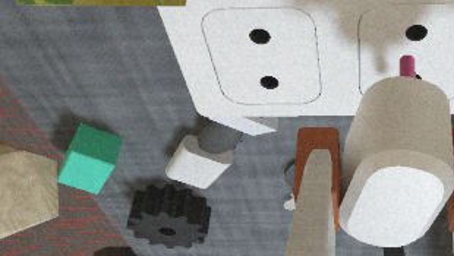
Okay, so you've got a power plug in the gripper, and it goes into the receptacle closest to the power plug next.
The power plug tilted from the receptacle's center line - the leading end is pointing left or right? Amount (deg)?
2° right
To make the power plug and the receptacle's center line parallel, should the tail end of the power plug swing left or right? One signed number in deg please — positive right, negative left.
2
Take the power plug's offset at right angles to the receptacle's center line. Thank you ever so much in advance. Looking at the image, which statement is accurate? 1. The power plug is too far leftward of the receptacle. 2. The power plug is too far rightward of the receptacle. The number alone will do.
1
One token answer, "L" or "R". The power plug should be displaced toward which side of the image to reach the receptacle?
R
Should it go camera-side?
Yes.
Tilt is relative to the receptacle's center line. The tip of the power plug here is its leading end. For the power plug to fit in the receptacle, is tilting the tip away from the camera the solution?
No
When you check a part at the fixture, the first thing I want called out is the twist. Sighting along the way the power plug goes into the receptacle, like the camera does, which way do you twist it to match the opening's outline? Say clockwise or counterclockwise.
counterclockwise
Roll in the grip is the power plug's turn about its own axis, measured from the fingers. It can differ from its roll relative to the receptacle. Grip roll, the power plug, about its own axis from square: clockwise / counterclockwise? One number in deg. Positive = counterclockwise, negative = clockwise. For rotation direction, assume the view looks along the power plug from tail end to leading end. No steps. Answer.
-17
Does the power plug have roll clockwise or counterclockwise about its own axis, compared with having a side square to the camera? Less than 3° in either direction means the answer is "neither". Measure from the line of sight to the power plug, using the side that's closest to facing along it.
Clockwise
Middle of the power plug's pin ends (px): (395, 86)
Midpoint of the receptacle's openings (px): (414, 57)
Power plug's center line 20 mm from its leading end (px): (394, 134)
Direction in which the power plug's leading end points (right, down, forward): [0.10, -0.75, 0.65]
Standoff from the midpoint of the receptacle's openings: 8 mm
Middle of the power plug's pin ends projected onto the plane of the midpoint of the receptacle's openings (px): (395, 65)
